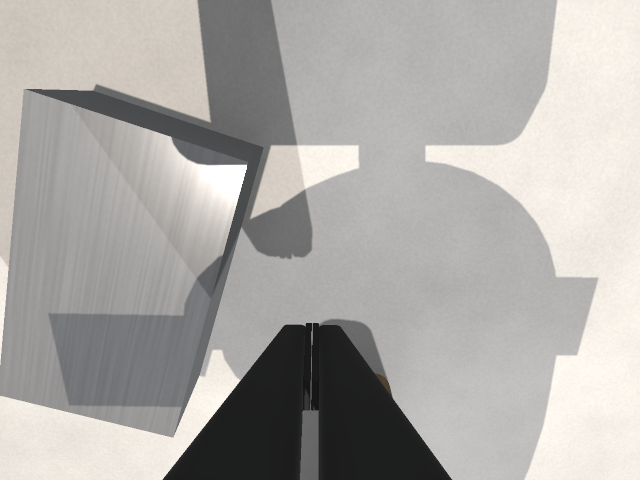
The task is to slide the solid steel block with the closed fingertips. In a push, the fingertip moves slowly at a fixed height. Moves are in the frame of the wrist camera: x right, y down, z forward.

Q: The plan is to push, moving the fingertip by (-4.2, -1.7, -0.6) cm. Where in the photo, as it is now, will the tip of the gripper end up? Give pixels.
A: (142, 272)

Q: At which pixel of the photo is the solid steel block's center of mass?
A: (134, 268)

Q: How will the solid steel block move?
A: It slides along with almost no turn.

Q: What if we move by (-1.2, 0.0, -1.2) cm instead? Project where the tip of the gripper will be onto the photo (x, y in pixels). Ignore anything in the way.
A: (261, 346)

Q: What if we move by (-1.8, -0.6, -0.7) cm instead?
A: (238, 320)
